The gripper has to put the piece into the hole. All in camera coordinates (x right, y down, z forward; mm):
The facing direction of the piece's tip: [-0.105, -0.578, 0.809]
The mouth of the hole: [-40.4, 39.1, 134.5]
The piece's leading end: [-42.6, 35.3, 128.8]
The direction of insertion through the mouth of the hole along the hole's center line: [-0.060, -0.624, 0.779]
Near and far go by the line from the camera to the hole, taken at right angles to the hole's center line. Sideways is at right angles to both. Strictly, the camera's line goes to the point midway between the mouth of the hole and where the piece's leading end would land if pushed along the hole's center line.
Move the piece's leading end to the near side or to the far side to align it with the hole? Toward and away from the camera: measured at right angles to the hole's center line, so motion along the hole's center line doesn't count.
Far side
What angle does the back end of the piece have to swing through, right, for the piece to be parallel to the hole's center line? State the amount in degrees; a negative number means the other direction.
-1
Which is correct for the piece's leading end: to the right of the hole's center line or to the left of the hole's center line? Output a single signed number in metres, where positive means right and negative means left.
-0.0043
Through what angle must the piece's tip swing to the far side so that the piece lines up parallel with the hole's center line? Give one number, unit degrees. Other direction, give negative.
-4
